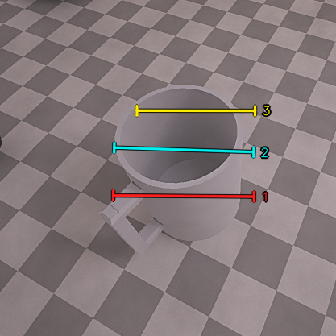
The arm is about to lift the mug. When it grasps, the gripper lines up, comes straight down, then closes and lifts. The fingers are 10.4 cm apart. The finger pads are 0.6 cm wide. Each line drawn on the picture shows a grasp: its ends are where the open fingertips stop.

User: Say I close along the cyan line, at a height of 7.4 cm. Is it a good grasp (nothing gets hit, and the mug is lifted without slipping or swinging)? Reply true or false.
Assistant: true
